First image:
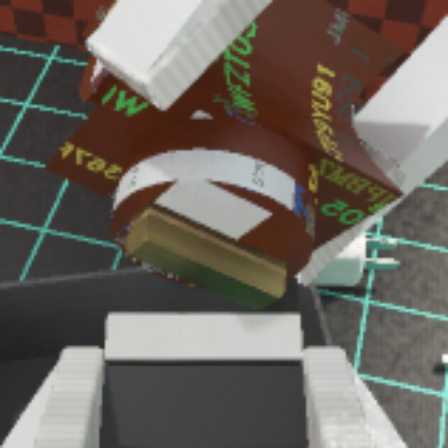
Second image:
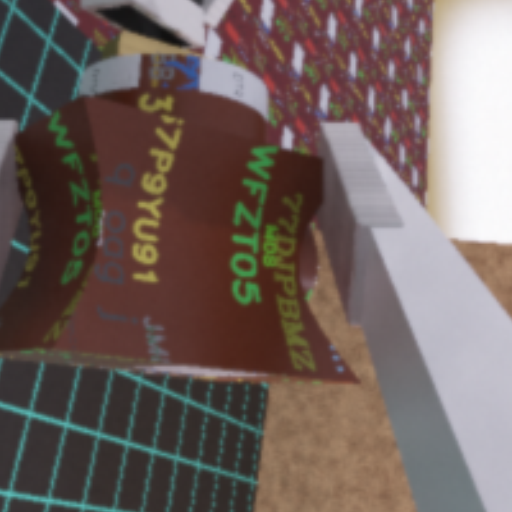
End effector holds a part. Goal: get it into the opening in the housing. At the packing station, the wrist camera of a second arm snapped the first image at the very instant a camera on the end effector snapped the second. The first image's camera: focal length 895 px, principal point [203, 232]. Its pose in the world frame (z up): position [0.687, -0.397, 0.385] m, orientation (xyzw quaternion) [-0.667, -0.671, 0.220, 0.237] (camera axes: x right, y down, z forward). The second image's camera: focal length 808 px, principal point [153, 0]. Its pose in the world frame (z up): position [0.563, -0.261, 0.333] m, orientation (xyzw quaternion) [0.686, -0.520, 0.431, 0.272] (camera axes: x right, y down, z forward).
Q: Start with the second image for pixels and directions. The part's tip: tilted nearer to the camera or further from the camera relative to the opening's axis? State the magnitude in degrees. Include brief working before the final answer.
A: If it were straight, the part would be seen about 73° from end-on
It's seen about 67° from end-on
Its back end leans 73 - 67 = 6° nearer to the camera, so its tip points further from the camera
Answer: 6 degrees further
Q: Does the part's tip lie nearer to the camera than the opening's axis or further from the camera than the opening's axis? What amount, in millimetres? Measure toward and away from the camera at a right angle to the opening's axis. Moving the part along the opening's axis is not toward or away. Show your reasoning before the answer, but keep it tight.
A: The second image: tip at [175, 54], opening at [146, 29]
The first image: tip at [205, 277], opening at [203, 327]
Let g be the gap along the axis, d the offset away from the second image's camera, and s the offset to the right in the second image
s ≈ 5.6 mm
In the second image it looks 4.8 mm out along the axis: 0.95 g + 0.32 d - 0.01 s = 4.8
In the first image it looks 0.3 mm across the axis (right is positive): -0.89 d - 0.45 s = 0.3
Solving: g = 6.2 mm, d = -3.2 mm
Answer: 3.2 mm nearer
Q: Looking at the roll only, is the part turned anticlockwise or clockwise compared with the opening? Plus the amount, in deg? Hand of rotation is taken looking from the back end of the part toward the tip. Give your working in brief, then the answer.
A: Across its tip, its midline runs from [115, 36] to [231, 72]
Matched to the opening, that would run from [143, 26] to [202, 79]
So it's rolled about 32° anticlockwise
Answer: 32 degrees anticlockwise
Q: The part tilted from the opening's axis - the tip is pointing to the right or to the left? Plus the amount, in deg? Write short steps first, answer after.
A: Tip at [175, 54]
50 mm back along its center line: [156, 335]
If it were straight, that would be at [174, 336]
The difference has a component of 18.3 px to the left
At about 5.98 px/mm, that's 18.3 / 5.98 = 3.1 mm
Its back end leans asin(3.1 / 50) = 4° that way, so its tip points to the right
Answer: 4 degrees right
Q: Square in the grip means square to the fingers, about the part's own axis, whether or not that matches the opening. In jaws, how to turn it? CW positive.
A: -32°
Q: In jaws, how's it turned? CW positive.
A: +32°
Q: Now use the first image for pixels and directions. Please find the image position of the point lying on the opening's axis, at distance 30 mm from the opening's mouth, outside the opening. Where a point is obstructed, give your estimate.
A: [203, 184]
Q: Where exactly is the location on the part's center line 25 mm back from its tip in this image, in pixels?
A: [223, 159]
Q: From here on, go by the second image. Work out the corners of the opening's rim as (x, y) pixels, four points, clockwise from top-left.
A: [93, 10], [128, 4], [193, 46], [161, 50]
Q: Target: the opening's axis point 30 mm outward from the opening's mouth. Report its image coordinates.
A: [144, 183]
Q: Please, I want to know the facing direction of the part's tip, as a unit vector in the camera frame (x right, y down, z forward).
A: [0.07, -0.89, 0.45]
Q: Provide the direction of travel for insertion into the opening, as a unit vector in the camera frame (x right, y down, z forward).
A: [0.01, -0.94, 0.35]
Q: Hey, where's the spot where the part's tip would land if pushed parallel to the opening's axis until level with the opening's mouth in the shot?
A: [175, 24]
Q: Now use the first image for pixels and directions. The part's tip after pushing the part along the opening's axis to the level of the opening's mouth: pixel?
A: [205, 309]
